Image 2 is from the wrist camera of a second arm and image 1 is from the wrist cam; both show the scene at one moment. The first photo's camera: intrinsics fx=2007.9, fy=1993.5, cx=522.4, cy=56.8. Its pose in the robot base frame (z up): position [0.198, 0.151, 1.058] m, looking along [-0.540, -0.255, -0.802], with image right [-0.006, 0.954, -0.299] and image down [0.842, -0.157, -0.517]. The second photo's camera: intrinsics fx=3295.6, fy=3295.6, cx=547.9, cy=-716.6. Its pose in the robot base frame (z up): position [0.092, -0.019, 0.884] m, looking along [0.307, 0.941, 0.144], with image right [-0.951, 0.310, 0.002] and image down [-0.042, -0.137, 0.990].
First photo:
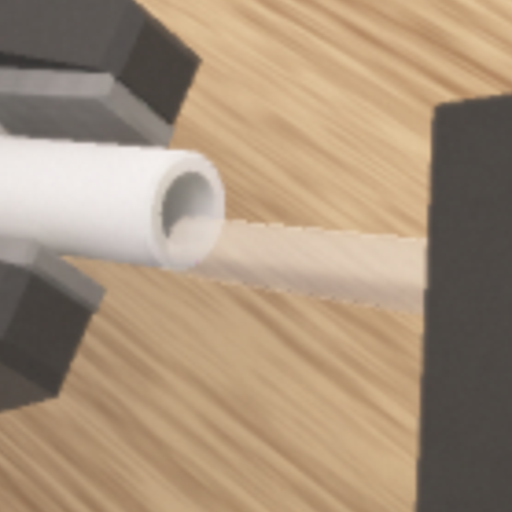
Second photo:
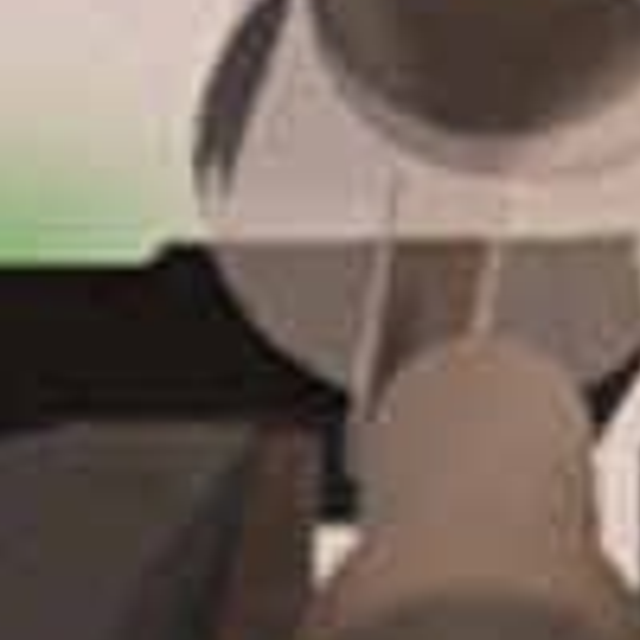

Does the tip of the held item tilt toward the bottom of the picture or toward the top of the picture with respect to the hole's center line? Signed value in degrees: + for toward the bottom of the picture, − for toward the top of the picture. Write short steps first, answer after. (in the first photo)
Tip at [182, 245]
10 mm back along its center line: [311, 262]
If it were straight, that would be at [293, 258]
The difference has a component of 2.5 px toward the bottom of the picture
At about 14.81 px/mm, that's 2.5 / 14.81 = 0.2 mm
Its rear end leans asin(0.2 / 10) = 1° that way, so its tip points toward the top of the picture
Answer: -1
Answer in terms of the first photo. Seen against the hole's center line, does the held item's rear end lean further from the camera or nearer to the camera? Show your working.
Tip at [182, 245]
10 mm back along its center line: [311, 262]
If it were straight, that would be at [293, 258]
The difference has a component of 20.4 px further from the camera
At about 9.31 px/mm, that's 20.4 / 9.31 = 2.2 mm
Its rear end leans asin(2.2 / 10) = 13° that way, so its tip points nearer to the camera
Answer: further
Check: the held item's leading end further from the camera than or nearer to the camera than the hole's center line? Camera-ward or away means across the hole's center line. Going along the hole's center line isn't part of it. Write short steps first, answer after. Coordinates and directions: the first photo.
The first photo: tip at [182, 245], hole at [189, 210]
The second photo: tip at [400, 455], hole at [481, 447]
Let g be the gap along the axis, d the offset away from the first photo's camera, and s the offset downward in the first photo
s ≈ 2.5 mm
In the first photo it looks -0.2 mm out along the axis: 0.74 g + 0.67 d - 0.01 s = -0.2
In the second photo it looks -0.3 mm out along the axis: 0.31 g + 0.88 d + 0.36 s = -0.3
Solving: g = 1.5 mm, d = -1.9 mm
Answer: nearer
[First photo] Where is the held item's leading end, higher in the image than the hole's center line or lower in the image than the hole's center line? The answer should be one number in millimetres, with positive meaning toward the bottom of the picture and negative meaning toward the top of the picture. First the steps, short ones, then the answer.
Tip at [182, 245], hole at [189, 210]
Gap along the axis ≈ 1.6 mm
Pushed straight in, it lands at [165, 243]
Its miss has a component of 35.5 px toward the bottom of the picture
Scale that way ≈ 14.15 px/mm
Offset = 35.5 / 14.15 = 2.5 mm
Answer: 2.5
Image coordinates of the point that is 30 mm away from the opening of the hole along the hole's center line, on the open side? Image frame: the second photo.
[485, 234]
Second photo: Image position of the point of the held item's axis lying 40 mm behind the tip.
[483, 26]
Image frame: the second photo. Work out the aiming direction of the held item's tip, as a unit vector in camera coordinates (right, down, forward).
[-0.06, 0.19, -0.98]
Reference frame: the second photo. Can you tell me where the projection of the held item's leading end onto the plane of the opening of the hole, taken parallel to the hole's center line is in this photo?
[398, 469]
